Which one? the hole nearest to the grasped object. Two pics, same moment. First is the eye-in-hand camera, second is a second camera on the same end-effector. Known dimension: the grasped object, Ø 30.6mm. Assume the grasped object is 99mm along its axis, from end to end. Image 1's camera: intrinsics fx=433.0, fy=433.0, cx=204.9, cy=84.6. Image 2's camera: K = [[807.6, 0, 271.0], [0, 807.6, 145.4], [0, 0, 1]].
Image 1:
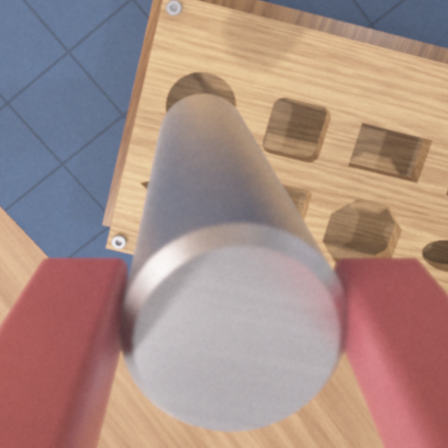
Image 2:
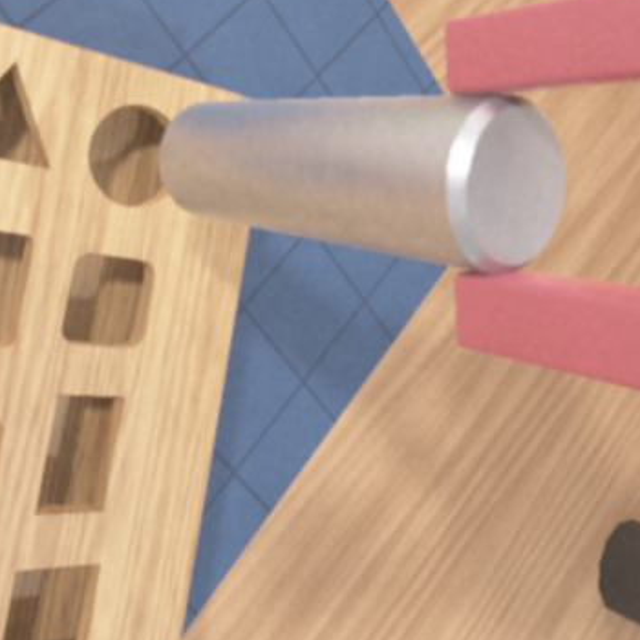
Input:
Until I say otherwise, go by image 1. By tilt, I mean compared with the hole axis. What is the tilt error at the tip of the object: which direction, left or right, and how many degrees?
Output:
Left, 3°
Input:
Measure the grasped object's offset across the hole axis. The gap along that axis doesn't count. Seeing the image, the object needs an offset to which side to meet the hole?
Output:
The left
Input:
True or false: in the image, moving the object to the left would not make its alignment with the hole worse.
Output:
True
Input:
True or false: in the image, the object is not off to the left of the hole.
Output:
True
